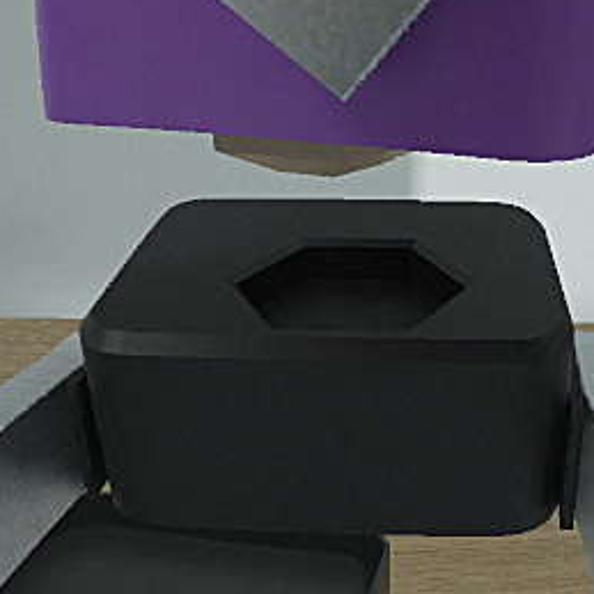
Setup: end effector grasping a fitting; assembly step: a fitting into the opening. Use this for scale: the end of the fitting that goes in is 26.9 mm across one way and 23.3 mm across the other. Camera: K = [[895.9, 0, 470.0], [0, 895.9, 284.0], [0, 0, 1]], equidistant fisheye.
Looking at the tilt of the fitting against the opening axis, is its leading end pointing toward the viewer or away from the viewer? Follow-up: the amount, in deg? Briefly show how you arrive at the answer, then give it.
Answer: If it were straight, the fitting would be seen about 73° from end-on
It's seen about 73° from end-on
Its back end leans 73 - 73 = 0°
=> 0°

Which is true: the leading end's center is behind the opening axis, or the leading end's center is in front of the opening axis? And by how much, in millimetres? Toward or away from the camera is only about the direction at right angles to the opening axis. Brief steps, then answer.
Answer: Leading end at [326, 160], opening at [349, 279]
Gap along the axis ≈ 22.1 mm
Pushed straight in, it lands at [331, 345]
Its miss has a component of 65.2 px toward the viewer
Scale that way ≈ 3.62 px/mm
Offset = 65.2 / 3.62 = 18.0 mm
=> In front, 18.0 mm

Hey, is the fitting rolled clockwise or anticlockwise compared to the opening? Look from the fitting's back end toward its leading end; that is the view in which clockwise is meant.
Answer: Clockwise

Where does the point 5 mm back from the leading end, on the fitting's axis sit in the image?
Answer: [325, 114]

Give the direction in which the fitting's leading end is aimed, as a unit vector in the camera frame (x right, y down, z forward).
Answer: [-0.03, 0.91, 0.42]

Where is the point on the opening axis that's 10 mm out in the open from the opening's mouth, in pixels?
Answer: [348, 208]

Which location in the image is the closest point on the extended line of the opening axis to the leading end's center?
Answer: [346, 117]
